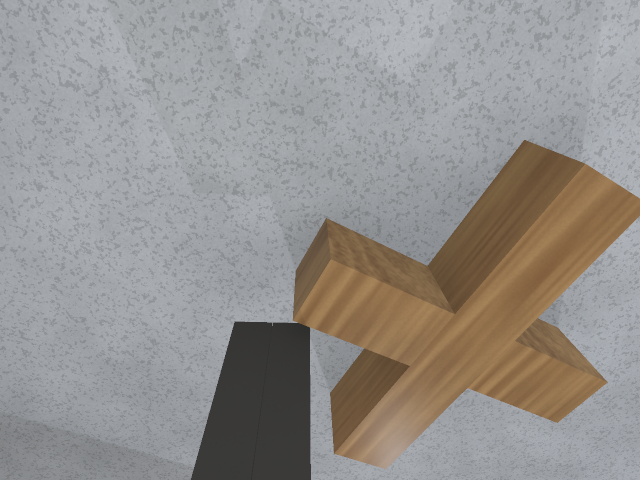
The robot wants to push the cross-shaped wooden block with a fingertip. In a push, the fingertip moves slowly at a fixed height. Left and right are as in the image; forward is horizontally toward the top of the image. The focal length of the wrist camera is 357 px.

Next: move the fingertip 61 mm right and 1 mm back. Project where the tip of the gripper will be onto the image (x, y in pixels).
(429, 332)

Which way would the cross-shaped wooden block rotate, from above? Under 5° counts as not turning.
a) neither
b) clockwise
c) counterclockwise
b
